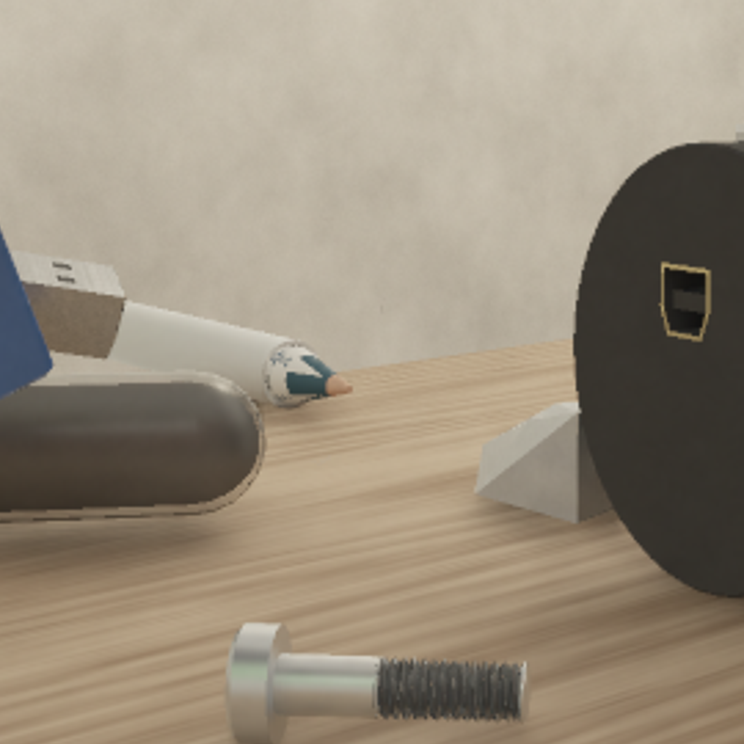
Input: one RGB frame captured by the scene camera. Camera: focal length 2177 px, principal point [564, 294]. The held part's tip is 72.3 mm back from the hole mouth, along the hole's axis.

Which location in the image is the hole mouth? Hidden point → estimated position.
[684, 302]

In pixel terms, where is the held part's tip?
[112, 315]

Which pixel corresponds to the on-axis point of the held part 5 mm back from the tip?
[62, 307]

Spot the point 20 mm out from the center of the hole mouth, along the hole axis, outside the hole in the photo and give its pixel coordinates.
[546, 314]

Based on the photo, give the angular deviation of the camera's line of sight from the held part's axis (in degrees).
77°

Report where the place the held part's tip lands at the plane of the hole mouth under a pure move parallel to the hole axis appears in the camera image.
[683, 271]

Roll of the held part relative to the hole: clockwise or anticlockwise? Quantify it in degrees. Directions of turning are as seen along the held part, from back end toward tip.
clockwise, 17°

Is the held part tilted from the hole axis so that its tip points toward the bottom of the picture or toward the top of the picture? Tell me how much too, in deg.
down, 13°

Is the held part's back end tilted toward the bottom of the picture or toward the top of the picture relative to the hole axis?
up

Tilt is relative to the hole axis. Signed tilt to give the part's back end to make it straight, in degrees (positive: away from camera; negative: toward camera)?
-10°

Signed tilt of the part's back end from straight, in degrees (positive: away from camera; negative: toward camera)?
+10°
